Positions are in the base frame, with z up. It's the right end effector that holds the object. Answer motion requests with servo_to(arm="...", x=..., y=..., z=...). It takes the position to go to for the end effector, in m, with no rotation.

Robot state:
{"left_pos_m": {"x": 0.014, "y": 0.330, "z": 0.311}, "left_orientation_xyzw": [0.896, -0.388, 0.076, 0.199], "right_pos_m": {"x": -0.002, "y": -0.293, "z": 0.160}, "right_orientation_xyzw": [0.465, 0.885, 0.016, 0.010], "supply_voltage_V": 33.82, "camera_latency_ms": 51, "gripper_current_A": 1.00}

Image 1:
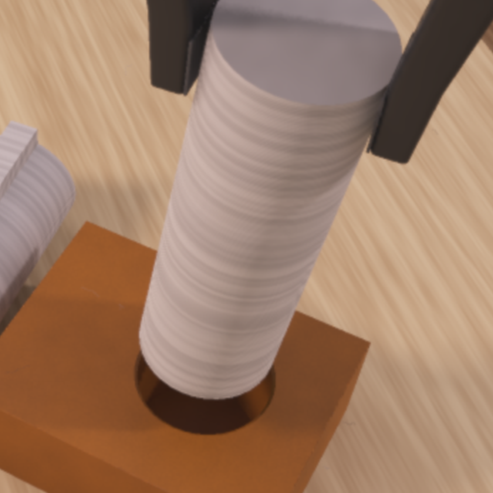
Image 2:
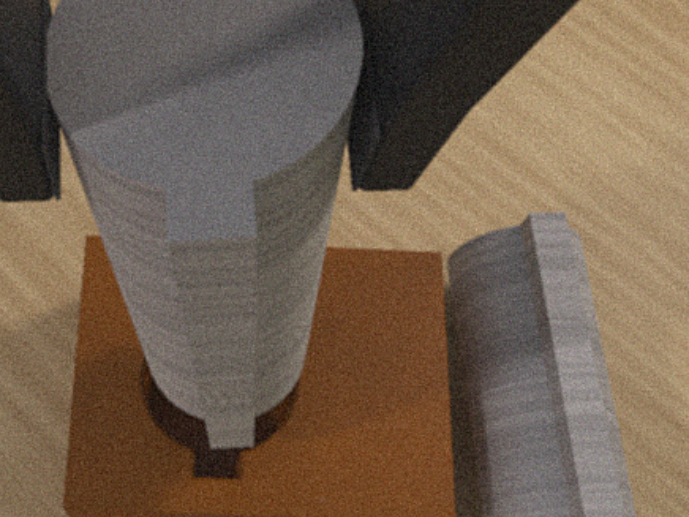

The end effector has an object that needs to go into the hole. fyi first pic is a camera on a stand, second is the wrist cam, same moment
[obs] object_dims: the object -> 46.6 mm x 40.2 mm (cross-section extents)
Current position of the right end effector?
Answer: {"x": -0.002, "y": -0.293, "z": 0.160}
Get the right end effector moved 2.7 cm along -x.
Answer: servo_to(arm="right", x=-0.029, y=-0.293, z=0.160)
